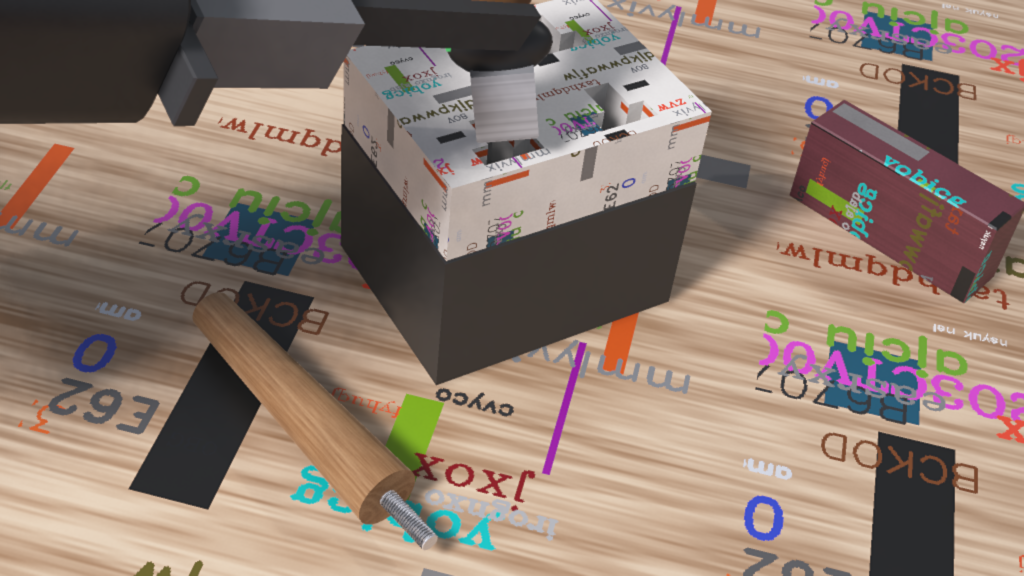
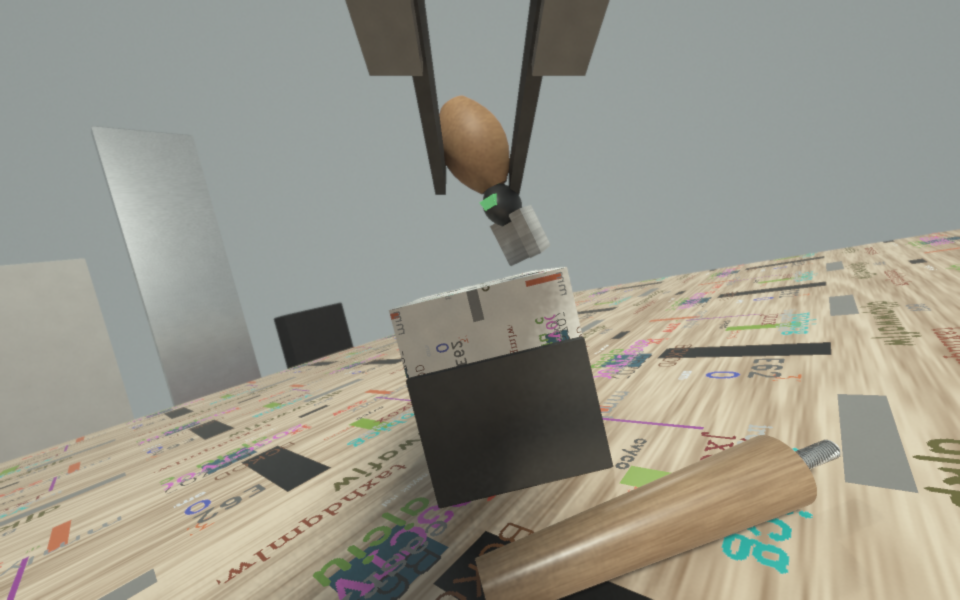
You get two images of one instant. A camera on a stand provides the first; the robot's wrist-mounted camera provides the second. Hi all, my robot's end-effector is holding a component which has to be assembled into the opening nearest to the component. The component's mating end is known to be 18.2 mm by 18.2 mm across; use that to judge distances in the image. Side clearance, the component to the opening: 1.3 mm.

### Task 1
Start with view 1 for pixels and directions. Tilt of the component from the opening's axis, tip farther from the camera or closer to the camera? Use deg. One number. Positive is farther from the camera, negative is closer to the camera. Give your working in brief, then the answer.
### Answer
If it were straight, the component would be seen about 52° from end-on
It's seen about 63° from end-on
Its rear end leans 63 - 52 = 11° farther from the camera, so its tip points closer to the camera
=> -11

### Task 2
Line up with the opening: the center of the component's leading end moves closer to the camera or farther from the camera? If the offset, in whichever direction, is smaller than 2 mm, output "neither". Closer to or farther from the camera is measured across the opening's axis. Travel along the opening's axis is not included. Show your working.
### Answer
View 1: tip at x=506, y=127, opening at x=498, y=136
View 2: tip at x=529, y=257, opening at x=521, y=276
Let g be the gap along the axis, d the offset away from view 1's camera, and s the offset to the right in view 1
s ≈ 2.2 mm
In view 1 it looks 3.1 mm out along the axis: 0.79 g + 0.62 d = 3.1
In view 2 it looks 5.3 mm across the axis (right is positive): -0.9 d + 0.44 s = 5.3
Solving: g = 7.7 mm, d = -4.8 mm
=> farther

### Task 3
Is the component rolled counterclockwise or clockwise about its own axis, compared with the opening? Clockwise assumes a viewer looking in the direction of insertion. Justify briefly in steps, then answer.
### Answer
Across its tip, its midline runs from x=477, y=129 to x=535, y=124
Matched to the opening, that would run from x=481, y=135 to x=531, y=118
So it's rolled about 28° clockwise
=> clockwise

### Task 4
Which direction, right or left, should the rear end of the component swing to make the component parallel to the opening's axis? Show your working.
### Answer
Tip at x=506, y=127
20 mm back along its center line: x=501, y=65
If it were straight, that would be at x=512, y=71
The difference has a component of 12.0 px left
At about 3.48 px/mm, that's 12.0 / 3.48 = 3.4 mm
Its rear end leans asin(3.4 / 20) = 10° that way, so its tip points right
=> right
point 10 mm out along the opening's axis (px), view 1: x=501, y=110
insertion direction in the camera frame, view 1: [-0.09, 0.71, 0.70]
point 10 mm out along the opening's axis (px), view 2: x=516, y=255
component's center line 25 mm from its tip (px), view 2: x=504, y=208
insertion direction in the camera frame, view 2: [0.24, 0.97, 0.06]
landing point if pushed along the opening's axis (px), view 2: x=532, y=273
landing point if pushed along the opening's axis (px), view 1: x=504, y=147
